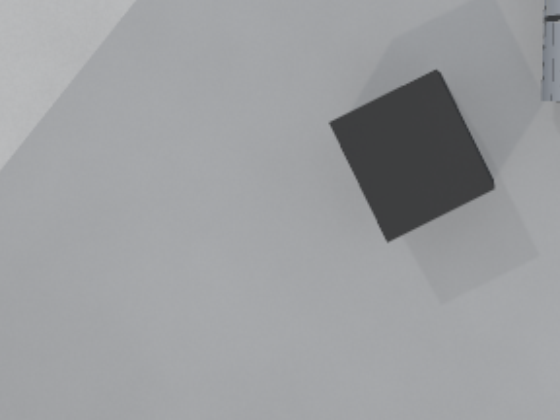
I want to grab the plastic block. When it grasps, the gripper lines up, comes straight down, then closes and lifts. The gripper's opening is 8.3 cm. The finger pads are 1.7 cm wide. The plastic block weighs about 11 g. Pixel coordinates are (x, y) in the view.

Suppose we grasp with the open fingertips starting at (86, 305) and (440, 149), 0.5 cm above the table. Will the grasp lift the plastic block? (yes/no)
no
